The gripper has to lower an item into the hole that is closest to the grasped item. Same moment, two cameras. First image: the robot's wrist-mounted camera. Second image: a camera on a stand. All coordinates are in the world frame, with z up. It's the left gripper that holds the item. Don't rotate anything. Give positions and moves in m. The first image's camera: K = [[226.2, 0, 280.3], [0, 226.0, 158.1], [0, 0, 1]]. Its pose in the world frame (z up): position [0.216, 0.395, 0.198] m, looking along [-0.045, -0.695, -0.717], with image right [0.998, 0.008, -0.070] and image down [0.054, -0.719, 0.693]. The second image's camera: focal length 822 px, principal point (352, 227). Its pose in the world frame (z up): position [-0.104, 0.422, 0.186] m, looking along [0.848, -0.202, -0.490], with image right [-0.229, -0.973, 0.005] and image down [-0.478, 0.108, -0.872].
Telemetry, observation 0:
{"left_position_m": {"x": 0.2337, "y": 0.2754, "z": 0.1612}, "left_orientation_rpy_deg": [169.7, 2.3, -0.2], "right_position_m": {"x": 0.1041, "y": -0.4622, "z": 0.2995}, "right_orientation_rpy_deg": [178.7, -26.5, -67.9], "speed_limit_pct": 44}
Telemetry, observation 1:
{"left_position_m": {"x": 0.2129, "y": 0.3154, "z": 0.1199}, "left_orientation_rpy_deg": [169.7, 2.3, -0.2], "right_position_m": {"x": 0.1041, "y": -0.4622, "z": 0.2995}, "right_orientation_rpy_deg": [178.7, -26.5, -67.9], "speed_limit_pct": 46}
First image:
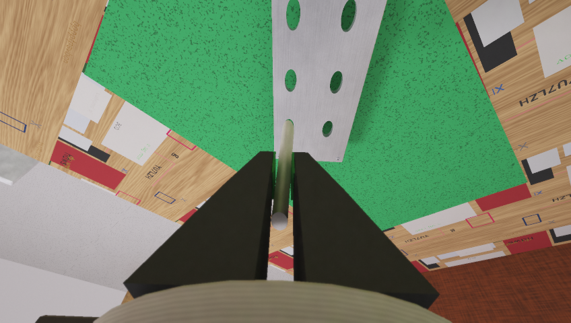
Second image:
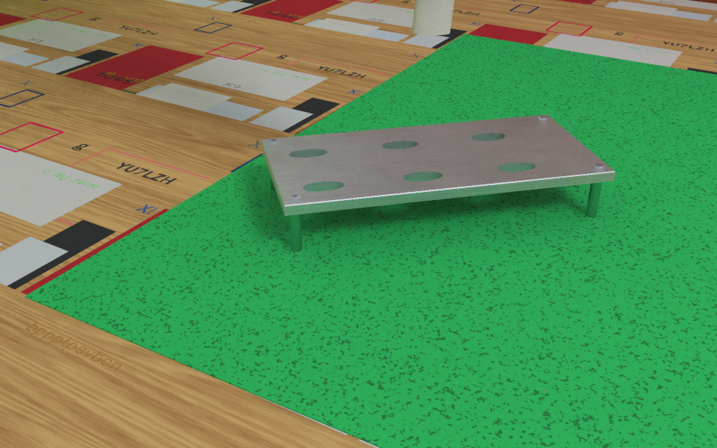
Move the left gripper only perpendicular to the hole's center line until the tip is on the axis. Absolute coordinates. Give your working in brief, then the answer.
Now at {"x": 0.2129, "y": 0.3154, "z": 0.1199}
Move by {"x": -0.0010, "y": 0.0007, "z": 0.0000}
x: 0.2129 - 0.0010 = 0.2119
y: 0.3154 + 0.0007 = 0.3161
z: 0.1199 + 0.0000 = 0.1199
=> {"x": 0.2119, "y": 0.3161, "z": 0.1199}
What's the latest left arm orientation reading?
[169.7, 2.3, -0.2]
